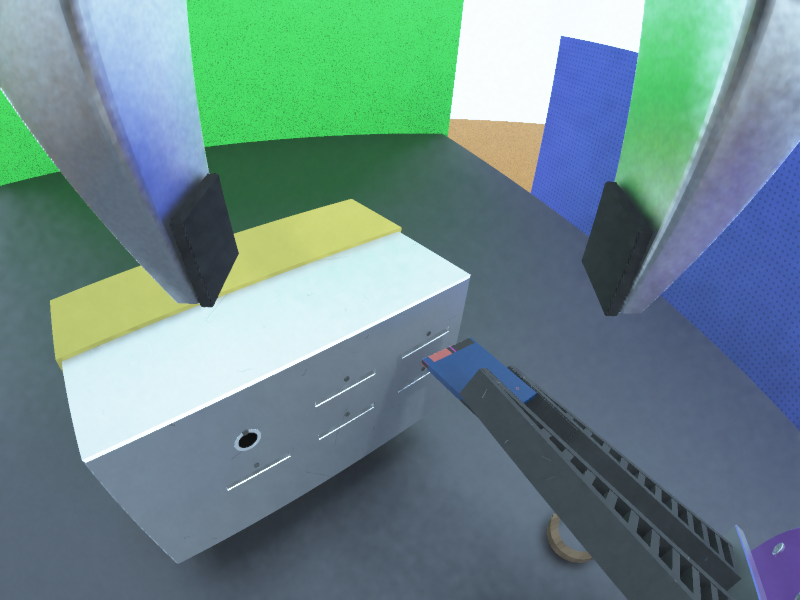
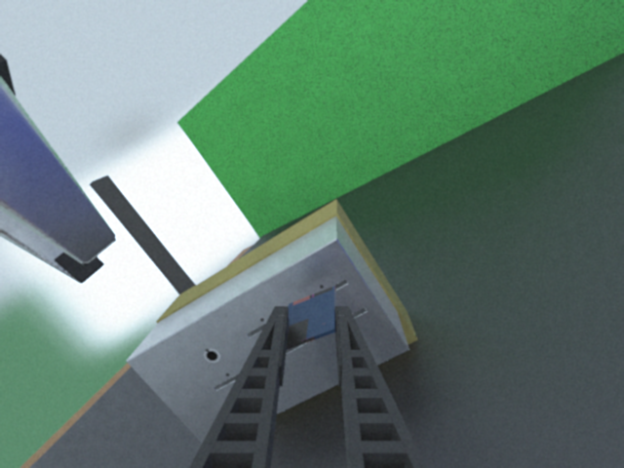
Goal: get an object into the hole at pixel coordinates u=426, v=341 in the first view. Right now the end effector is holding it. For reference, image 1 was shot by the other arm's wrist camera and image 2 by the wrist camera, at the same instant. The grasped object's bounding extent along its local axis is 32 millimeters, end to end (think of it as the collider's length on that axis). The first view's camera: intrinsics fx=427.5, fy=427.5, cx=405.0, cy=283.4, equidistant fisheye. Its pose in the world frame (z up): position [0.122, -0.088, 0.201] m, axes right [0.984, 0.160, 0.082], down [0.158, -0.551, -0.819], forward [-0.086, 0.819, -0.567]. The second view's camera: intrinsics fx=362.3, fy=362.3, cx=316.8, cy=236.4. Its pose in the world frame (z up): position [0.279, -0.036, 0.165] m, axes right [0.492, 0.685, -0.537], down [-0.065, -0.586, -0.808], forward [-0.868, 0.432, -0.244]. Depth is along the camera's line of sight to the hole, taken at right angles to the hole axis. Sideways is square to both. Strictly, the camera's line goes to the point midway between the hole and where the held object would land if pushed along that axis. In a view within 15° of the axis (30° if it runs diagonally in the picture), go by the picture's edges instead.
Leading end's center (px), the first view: (446,349)
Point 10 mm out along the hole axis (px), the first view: (446,356)
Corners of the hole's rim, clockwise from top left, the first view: (402,353), (449,326), (448,331), (402,358)
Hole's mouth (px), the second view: (326,292)
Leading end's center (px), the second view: (312,296)
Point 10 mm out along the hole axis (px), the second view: (325,302)
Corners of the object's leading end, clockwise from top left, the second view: (288,303), (334,285), (336,289), (290,307)
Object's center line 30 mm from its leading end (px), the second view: (307,337)
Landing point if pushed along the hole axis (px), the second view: (313,285)
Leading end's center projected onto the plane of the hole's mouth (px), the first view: (422,331)
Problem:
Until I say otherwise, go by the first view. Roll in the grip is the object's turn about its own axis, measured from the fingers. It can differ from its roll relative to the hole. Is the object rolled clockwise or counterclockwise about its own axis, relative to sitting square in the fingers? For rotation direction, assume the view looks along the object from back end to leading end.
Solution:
Counterclockwise
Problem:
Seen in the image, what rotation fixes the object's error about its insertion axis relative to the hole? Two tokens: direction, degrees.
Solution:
anticlockwise 7
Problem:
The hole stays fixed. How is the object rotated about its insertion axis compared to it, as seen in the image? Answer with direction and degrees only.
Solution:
clockwise 7 degrees
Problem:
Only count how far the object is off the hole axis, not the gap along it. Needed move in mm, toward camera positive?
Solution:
-7.2 mm
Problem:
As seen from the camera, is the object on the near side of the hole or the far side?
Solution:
near
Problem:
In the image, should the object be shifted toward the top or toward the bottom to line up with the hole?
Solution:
Toward the bottom
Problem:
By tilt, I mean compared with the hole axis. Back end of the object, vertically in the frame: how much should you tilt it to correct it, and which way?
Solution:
4°, up
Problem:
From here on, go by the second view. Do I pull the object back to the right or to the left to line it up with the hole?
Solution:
right
